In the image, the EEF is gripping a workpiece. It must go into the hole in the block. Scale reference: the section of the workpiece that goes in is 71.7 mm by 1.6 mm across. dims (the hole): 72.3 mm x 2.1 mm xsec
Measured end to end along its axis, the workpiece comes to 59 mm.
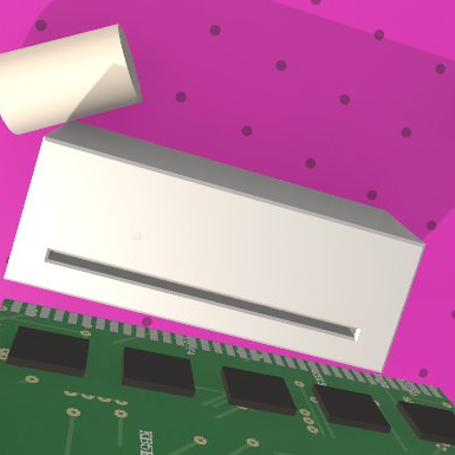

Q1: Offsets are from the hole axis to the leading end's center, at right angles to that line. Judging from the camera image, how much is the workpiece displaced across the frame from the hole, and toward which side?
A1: 4.5 mm toward the right
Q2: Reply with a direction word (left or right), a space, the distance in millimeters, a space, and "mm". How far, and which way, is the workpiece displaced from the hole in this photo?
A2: right 4.5 mm
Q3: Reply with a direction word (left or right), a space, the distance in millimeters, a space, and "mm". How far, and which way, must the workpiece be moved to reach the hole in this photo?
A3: left 4.5 mm
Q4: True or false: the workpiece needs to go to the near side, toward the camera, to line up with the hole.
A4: False
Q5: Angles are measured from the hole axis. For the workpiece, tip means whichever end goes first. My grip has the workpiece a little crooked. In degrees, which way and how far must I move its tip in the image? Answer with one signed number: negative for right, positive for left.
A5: -5°
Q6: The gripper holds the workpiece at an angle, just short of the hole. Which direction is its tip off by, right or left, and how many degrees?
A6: Left, 5 degrees
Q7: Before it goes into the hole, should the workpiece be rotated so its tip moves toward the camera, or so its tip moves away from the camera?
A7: It should be rotated so its tip moves away from the camera.
